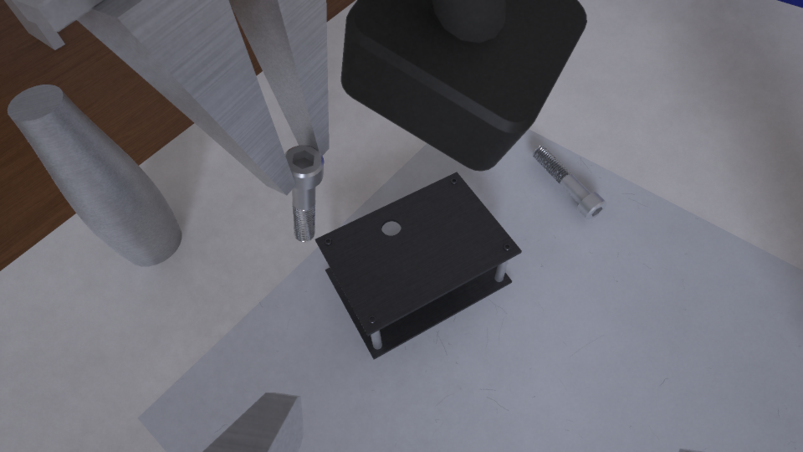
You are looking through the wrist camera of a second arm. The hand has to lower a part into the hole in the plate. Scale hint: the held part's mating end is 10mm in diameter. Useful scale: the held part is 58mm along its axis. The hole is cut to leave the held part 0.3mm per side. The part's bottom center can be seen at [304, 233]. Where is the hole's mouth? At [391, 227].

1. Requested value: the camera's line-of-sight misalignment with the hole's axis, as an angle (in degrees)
33
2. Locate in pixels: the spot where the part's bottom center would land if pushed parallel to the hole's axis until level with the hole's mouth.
[314, 262]
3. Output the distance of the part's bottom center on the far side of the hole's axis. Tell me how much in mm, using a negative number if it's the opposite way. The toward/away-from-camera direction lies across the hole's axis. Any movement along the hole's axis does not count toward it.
-11.0
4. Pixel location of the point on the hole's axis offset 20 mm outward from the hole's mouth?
[389, 205]
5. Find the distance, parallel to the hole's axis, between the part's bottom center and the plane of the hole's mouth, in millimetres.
27.8 mm
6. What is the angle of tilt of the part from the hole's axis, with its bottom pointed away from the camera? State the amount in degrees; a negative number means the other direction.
+6
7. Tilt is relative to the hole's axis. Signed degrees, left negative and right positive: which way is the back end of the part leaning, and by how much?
+10°
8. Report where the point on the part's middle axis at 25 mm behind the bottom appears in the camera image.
[304, 205]
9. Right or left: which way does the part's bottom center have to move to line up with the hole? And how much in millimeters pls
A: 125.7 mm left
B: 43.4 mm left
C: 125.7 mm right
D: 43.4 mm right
D
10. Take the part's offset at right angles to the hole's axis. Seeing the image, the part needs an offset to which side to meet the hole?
The right
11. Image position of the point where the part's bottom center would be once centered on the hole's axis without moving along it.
[388, 196]
